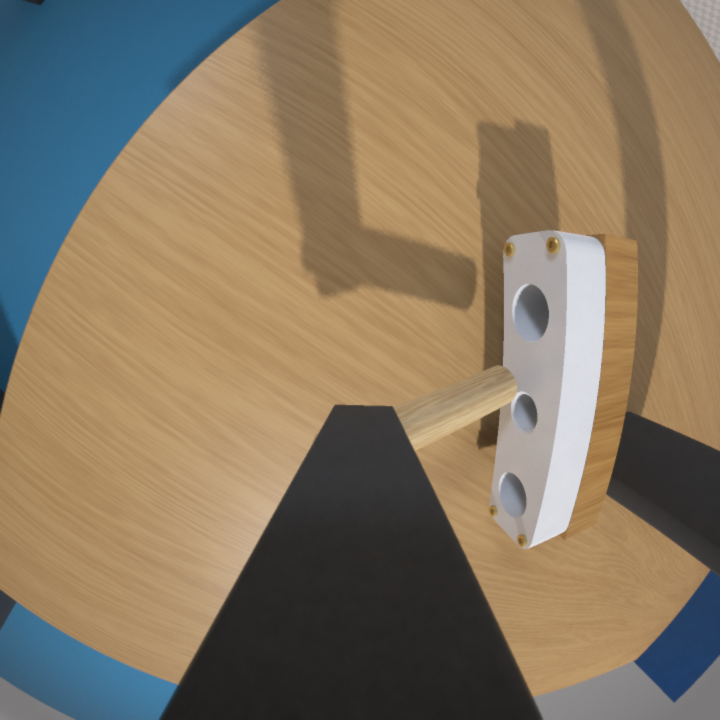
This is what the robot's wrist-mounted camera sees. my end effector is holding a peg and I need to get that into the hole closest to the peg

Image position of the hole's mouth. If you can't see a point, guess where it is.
[523, 413]

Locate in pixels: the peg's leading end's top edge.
[498, 368]

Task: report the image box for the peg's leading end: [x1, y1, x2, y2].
[491, 368, 516, 398]

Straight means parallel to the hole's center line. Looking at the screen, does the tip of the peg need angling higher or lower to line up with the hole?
Lower

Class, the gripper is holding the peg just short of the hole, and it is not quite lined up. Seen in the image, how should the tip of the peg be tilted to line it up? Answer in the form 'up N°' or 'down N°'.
down 11.3°

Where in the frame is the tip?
[503, 383]

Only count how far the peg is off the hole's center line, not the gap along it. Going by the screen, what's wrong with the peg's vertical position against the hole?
It's high

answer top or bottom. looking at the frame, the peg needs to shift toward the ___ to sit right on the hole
bottom

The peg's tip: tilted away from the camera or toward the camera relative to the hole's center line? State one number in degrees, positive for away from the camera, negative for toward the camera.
13.4

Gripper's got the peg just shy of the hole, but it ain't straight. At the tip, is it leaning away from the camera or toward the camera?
Away

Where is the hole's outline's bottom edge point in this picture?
[526, 432]

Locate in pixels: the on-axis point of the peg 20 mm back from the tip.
[469, 399]

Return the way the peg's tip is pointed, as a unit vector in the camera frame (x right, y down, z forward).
[0.86, -0.24, 0.45]

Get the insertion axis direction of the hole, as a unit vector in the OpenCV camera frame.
[0.97, -0.10, 0.21]

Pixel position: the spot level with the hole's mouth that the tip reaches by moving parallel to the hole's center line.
[519, 381]

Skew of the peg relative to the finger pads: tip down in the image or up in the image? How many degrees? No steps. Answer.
Up, 8.9°

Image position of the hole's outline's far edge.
[512, 414]
